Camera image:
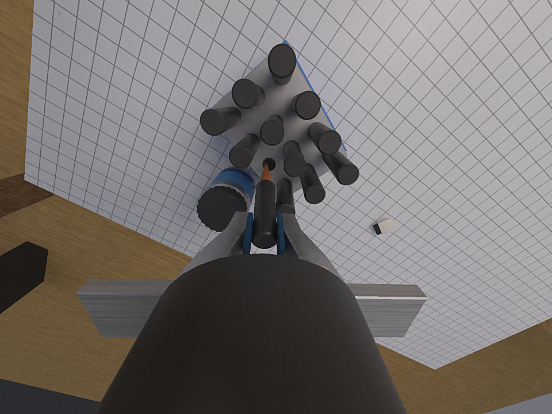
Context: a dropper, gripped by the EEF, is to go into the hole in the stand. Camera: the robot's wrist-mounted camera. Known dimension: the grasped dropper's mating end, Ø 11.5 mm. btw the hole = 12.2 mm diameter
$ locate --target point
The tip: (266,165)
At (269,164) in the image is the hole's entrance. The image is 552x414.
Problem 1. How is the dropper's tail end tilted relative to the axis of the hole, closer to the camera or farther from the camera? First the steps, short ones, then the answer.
Tip at (266,165)
50 mm back along its center line: (265,199)
If it were straight, that would be at (260,187)
The difference has a component of 11.7 px farther from the camera
At about 1.33 px/mm, that's 11.7 / 1.33 = 8.8 mm
Its tail end leans asin(8.8 / 50) = 10° that way, so its tip points closer to the camera
So: farther
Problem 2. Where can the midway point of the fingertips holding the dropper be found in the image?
(264,223)
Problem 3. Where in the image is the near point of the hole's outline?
(270,157)
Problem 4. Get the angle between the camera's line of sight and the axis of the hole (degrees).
17
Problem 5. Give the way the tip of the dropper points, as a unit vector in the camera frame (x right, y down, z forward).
[-0.04, -0.63, 0.77]
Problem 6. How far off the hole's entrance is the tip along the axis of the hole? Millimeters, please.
Hard to tell from this far: about 0 to 11 mm. A closer look would help.
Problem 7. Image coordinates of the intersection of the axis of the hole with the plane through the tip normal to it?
(268,165)
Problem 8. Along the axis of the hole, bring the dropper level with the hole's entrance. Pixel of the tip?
(266,164)
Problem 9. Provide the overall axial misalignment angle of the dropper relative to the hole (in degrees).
12
